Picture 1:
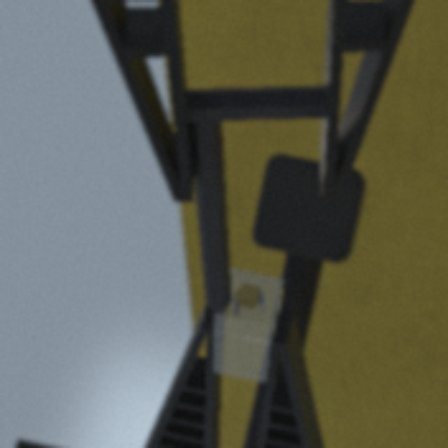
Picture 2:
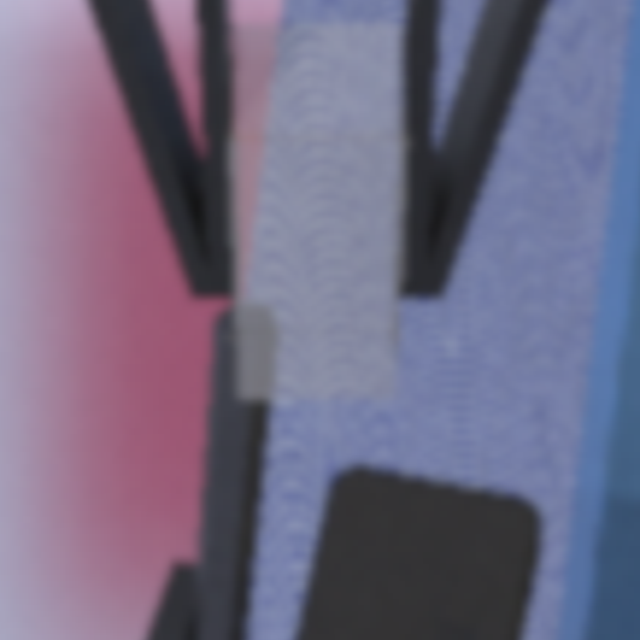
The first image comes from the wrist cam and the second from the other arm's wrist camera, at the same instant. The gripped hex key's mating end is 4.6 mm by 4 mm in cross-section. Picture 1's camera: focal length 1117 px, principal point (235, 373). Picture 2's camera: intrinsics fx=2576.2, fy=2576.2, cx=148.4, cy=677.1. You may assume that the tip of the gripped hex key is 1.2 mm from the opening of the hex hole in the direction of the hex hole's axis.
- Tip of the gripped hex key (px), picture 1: (219, 302)
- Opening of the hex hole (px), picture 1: (249, 296)
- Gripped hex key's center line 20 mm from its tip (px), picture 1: (213, 227)
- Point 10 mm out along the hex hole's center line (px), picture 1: (251, 266)
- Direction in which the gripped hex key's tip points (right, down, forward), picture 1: [0.03, 0.52, 0.85]
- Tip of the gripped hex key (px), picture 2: (246, 319)
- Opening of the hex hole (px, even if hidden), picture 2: (317, 342)
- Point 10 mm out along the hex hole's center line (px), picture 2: (317, 435)
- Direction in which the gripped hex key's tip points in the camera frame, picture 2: [0.03, -0.61, -0.79]
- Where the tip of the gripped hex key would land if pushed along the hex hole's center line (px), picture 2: (246, 307)
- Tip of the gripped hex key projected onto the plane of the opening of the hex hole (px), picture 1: (218, 305)

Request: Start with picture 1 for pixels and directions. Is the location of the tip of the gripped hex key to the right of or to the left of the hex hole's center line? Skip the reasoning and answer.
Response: Left

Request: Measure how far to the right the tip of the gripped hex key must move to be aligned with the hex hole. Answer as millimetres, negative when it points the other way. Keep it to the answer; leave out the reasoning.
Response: +5.2

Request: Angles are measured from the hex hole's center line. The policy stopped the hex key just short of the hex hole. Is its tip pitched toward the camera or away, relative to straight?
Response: Its tip is pitched toward the camera.

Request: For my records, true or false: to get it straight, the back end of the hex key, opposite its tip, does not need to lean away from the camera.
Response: True

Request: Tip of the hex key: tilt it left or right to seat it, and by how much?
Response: Left by 4°

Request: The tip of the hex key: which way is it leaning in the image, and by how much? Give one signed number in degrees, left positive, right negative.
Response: -4°

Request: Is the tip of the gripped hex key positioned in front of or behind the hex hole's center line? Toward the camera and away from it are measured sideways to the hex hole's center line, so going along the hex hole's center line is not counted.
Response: In front
